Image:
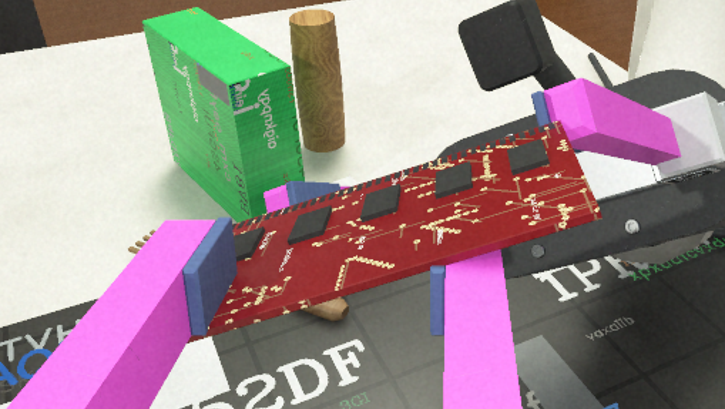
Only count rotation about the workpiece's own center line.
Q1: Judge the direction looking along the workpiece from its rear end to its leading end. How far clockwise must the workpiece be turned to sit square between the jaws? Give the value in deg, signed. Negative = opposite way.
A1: 18.7
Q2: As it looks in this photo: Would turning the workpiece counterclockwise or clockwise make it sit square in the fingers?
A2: clockwise
